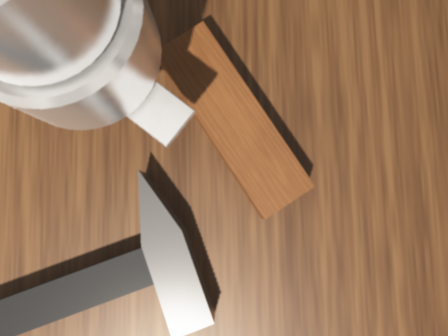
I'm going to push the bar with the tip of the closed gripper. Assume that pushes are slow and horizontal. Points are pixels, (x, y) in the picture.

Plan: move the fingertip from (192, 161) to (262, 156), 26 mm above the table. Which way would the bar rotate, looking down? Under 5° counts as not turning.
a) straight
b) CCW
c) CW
b
